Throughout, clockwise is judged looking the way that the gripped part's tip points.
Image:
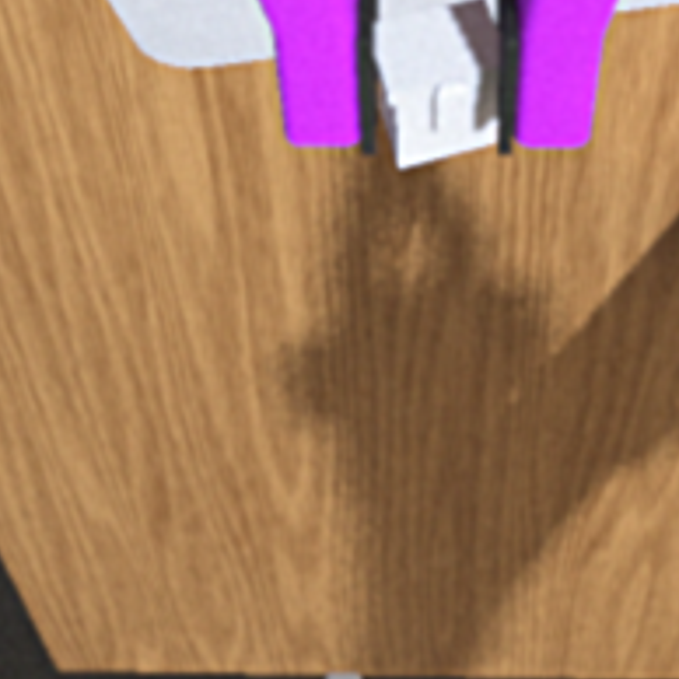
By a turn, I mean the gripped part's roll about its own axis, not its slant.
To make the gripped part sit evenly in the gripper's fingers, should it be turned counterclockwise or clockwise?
clockwise

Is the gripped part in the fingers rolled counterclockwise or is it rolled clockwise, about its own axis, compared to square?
counterclockwise
